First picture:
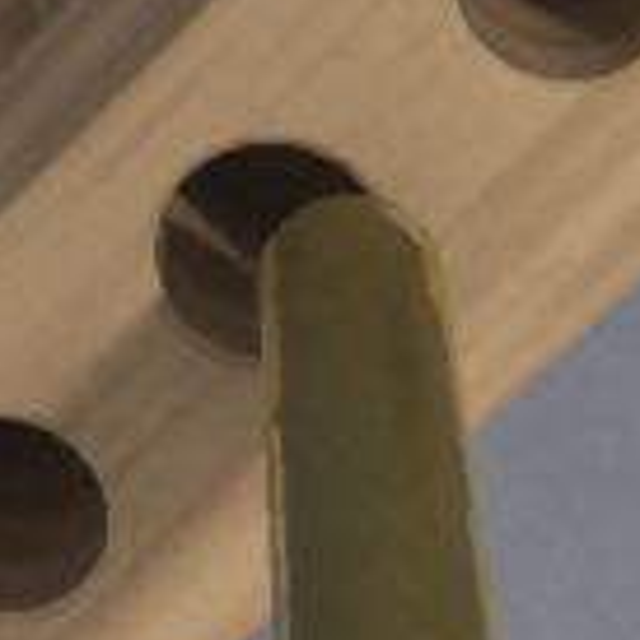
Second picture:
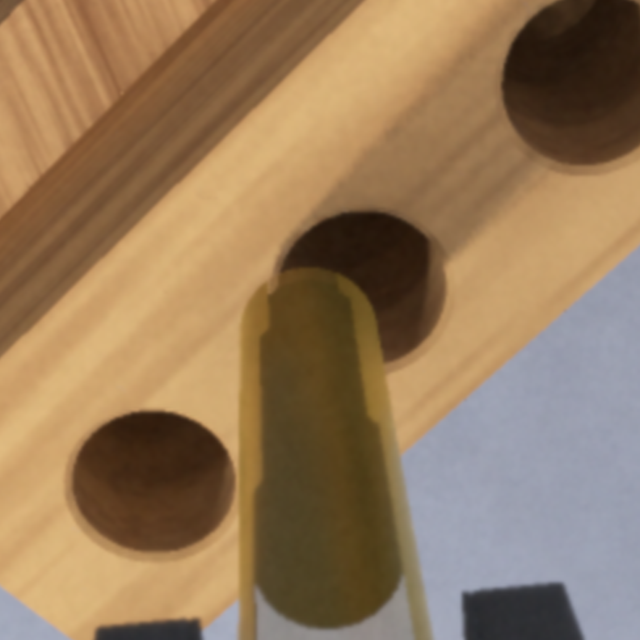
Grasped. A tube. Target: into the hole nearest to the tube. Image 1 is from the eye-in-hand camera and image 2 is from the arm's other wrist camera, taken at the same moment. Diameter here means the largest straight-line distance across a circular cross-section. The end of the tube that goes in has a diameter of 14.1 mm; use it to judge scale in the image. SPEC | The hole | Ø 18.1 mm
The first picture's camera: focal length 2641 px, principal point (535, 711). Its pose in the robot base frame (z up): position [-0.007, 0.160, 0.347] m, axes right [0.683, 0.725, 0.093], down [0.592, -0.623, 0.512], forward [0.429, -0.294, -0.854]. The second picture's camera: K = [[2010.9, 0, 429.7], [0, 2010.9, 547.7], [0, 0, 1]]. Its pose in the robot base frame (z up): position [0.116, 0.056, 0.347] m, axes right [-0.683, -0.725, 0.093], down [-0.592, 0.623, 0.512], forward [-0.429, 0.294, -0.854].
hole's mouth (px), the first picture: (270, 257)
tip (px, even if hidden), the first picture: (351, 273)
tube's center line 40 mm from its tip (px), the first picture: (380, 559)
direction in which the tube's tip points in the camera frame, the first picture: [-0.10, -0.59, 0.80]
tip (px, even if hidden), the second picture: (308, 330)
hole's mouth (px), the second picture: (362, 293)
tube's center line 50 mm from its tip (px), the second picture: (326, 534)
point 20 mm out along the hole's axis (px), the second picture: (376, 377)
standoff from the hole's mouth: 6.4 mm
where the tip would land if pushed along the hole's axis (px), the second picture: (305, 304)
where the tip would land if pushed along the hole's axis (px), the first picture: (348, 243)

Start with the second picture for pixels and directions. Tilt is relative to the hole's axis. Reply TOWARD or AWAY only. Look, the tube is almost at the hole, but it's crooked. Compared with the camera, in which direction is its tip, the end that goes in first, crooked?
AWAY

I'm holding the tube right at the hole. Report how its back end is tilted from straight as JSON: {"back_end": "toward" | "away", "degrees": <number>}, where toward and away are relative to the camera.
{"back_end": "toward", "degrees": 5.6}
